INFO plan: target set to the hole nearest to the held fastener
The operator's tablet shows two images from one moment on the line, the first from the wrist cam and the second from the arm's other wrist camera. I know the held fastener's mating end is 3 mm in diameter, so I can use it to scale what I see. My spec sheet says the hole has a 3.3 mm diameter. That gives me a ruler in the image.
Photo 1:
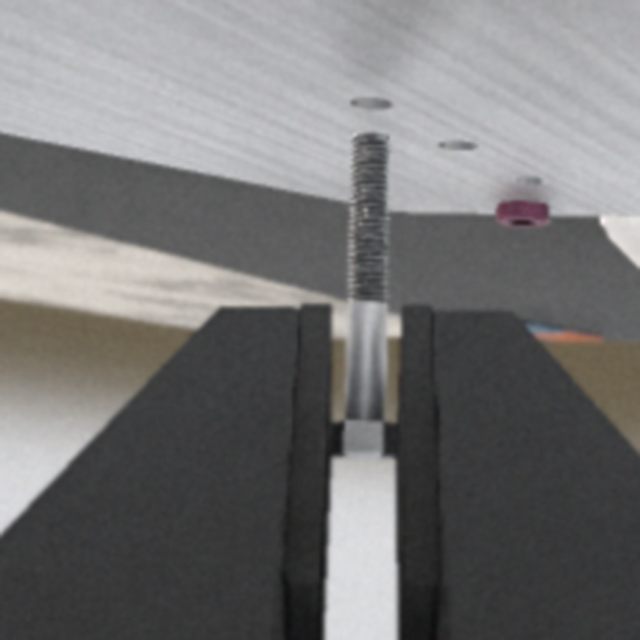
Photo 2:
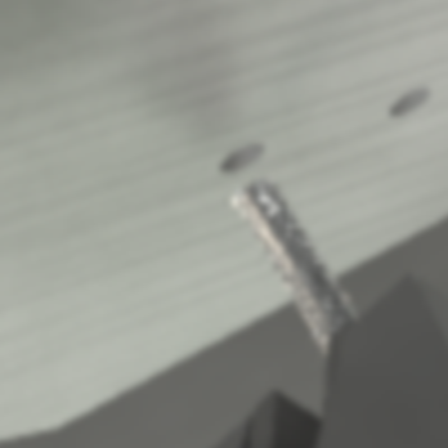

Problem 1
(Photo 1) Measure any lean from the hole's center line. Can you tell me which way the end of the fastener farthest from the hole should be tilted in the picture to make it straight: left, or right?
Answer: Left
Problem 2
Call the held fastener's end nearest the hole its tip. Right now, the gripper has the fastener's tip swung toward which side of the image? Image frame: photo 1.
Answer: Left
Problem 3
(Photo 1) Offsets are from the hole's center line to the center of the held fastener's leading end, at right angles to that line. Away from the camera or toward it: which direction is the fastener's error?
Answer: Toward the camera.
